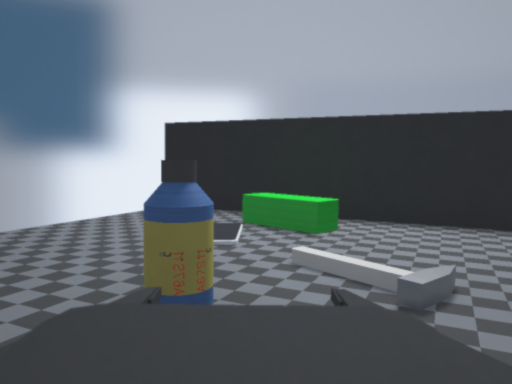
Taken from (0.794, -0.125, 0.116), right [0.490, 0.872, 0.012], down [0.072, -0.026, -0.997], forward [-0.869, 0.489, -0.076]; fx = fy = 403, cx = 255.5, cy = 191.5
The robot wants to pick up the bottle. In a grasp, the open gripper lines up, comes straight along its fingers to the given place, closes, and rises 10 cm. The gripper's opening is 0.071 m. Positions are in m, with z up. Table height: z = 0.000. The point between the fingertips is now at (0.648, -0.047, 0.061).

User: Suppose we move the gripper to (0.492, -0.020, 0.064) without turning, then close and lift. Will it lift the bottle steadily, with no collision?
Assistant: Yes
